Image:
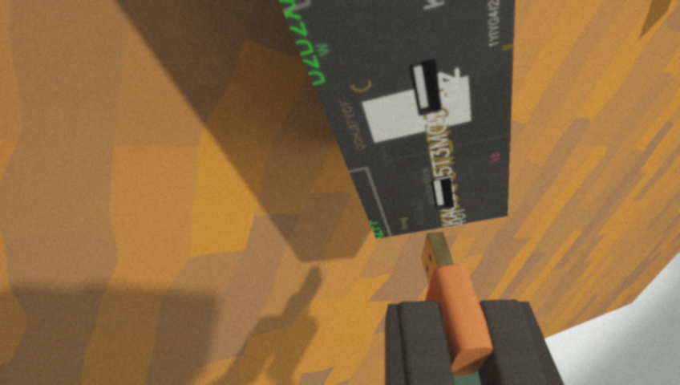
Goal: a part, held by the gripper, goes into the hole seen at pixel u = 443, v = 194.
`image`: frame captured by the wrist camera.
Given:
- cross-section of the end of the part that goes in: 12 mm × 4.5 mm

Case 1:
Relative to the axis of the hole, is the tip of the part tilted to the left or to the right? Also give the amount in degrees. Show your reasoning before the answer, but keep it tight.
Tip at [431, 244]
30 mm back along its center line: [466, 355]
If it were straight, that would be at [453, 357]
The difference has a component of 13.1 px to the right
At about 4.58 px/mm, that's 13.1 / 4.58 = 2.9 mm
Its back end leans asin(2.9 / 30) = 6° that way, so its tip points to the left
Answer: 6° left
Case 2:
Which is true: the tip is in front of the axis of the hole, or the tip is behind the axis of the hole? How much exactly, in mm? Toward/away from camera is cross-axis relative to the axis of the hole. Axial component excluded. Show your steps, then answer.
Tip at [431, 244], hole at [443, 194]
Gap along the axis ≈ 4.7 mm
Pushed straight in, it lands at [428, 230]
Its miss has a component of 32.4 px away from the viewer
Scale that way ≈ 2.24 px/mm
Offset = 32.4 / 2.24 = 14.5 mm
Answer: 14.5 mm behind
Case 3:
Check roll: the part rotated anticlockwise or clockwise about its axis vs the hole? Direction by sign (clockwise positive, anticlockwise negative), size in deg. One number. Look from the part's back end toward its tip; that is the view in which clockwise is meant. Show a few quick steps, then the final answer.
Across its tip, its midline runs from [423, 245] to [439, 244]
Matched to the hole, that would run from [423, 246] to [439, 242]
So it's rolled about 16° clockwise
Answer: 16
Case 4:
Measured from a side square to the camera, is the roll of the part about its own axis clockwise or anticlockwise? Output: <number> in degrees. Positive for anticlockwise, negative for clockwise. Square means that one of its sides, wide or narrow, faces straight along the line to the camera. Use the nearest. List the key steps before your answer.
Across its tip, its midline runs from [423, 245] to [439, 244]
Square to the camera, that would run from [423, 247] to [439, 242]
So it's rolled about 18° clockwise
Answer: -18
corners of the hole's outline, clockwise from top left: [430, 181], [450, 176], [454, 207], [436, 211]
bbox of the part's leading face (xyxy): [420, 230, 443, 257]
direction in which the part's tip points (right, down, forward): [-0.10, -0.73, 0.67]
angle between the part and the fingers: 5°
